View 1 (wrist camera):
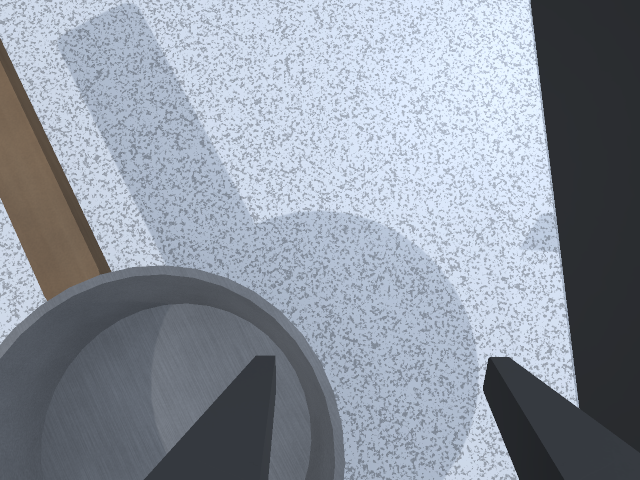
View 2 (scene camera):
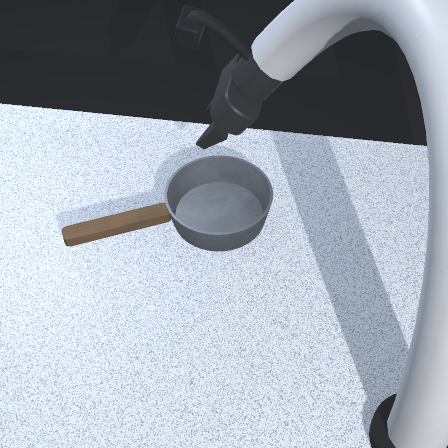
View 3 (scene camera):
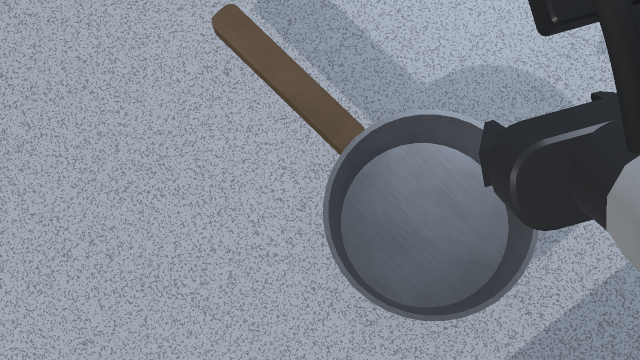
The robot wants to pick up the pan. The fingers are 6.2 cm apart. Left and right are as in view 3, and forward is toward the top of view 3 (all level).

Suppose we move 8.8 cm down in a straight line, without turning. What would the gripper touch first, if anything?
The pan
